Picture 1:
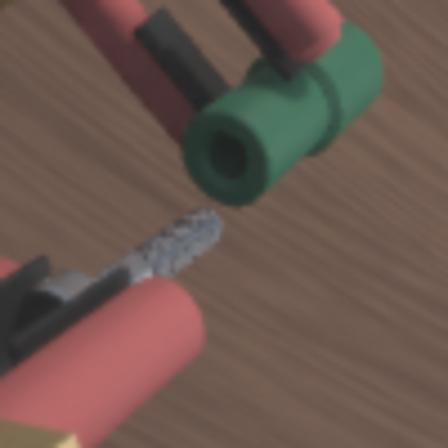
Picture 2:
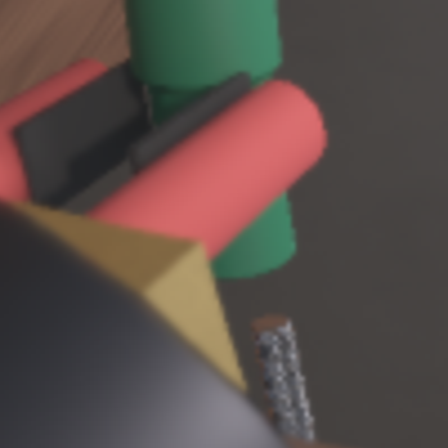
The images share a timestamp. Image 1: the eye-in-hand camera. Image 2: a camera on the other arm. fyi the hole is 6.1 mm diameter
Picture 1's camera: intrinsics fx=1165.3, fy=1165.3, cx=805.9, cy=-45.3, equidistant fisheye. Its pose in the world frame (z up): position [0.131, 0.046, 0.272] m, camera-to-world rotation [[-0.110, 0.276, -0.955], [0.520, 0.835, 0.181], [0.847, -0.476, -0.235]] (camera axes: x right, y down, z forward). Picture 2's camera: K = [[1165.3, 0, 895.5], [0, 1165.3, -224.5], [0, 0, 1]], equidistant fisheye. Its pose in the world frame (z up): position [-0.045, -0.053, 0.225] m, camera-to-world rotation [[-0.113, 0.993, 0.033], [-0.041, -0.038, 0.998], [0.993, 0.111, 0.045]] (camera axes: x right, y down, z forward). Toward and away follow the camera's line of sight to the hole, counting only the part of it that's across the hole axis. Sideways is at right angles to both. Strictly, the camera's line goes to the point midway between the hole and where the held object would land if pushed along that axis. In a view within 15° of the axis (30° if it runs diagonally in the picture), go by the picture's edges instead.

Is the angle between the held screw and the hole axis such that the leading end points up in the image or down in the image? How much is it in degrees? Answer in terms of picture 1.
Down, 5 degrees
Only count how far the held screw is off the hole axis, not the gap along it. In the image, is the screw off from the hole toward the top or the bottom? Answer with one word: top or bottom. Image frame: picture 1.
bottom
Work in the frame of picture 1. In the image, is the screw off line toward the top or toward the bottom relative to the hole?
Toward the bottom
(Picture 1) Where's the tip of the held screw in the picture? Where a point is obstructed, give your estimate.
[206, 225]
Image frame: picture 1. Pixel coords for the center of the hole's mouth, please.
[224, 160]
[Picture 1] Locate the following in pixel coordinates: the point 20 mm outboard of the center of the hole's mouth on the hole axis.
[149, 224]
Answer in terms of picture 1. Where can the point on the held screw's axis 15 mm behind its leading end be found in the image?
[142, 269]
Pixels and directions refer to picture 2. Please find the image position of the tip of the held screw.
[270, 322]
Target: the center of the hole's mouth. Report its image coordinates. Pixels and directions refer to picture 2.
[237, 254]
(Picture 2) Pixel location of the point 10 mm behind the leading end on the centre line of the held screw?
[286, 398]
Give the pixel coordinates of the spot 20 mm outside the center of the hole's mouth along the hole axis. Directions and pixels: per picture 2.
[271, 407]
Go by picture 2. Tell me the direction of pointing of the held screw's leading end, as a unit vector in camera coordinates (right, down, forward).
[-0.05, -1.00, 0.05]
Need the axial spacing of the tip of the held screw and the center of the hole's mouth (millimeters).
10.9 mm
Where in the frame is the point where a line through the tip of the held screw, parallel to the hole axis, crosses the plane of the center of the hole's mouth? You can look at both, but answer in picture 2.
[254, 238]
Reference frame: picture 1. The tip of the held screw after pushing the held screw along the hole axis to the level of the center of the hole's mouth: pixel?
[243, 190]
